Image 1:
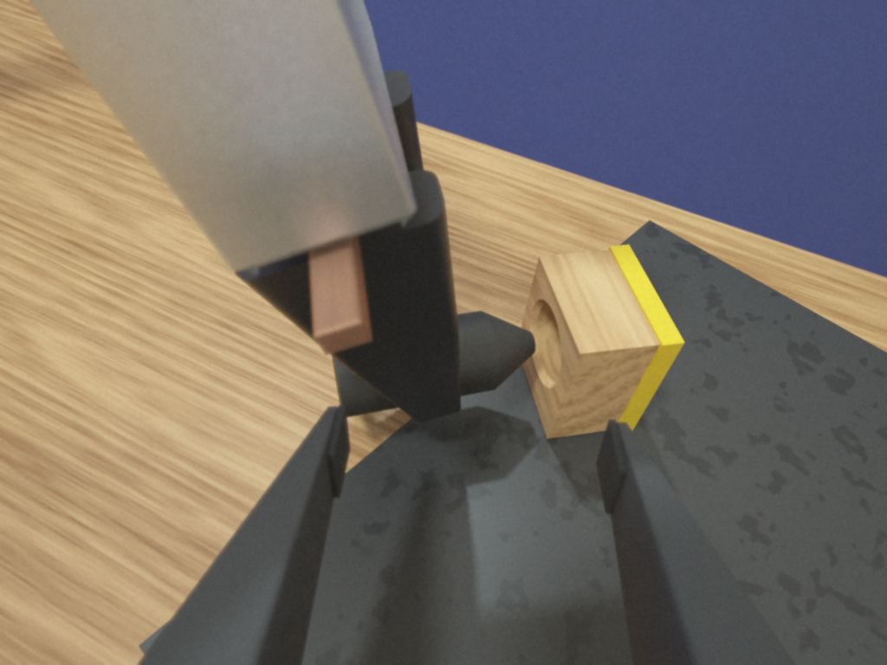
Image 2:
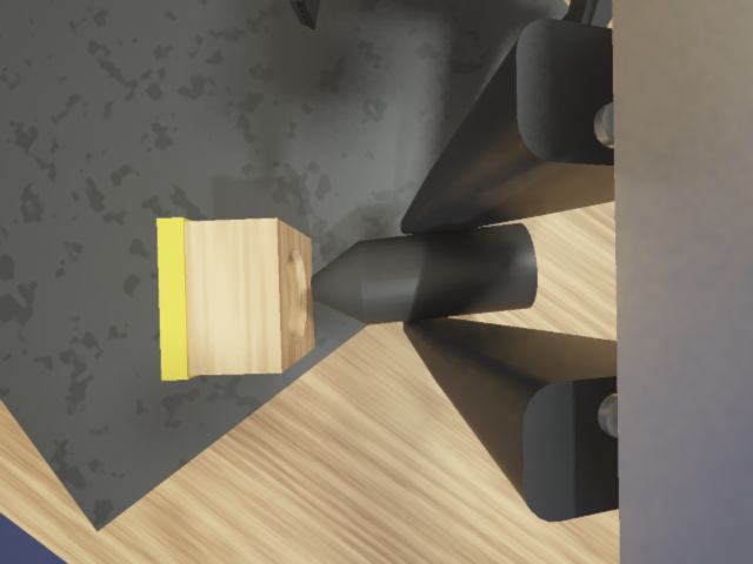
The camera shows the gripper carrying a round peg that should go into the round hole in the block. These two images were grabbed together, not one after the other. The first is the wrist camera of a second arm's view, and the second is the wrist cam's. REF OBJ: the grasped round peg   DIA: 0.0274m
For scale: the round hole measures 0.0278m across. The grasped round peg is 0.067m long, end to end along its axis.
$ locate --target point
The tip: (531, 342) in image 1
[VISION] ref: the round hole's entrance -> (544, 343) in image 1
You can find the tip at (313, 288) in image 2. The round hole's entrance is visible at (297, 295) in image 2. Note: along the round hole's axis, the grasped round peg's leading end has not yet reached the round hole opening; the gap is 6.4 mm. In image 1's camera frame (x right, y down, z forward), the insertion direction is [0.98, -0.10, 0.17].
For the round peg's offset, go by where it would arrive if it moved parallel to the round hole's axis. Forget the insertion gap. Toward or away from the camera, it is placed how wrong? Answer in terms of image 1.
Too much toward the camera
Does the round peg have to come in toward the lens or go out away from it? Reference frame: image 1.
out
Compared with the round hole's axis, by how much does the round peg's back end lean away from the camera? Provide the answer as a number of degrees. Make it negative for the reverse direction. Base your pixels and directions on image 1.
-2.6
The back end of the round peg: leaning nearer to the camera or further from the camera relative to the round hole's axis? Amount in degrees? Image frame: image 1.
2.6° nearer
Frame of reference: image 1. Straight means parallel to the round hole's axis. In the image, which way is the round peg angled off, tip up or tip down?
Tip up
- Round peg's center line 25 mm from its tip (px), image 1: (462, 354)
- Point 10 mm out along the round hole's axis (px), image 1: (517, 346)
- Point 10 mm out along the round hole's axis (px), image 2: (326, 294)
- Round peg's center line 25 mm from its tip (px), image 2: (390, 280)
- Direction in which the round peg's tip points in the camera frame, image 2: [-0.99, 0.11, 0.04]
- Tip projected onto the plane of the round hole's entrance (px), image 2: (293, 288)
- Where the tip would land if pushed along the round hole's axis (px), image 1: (548, 340)
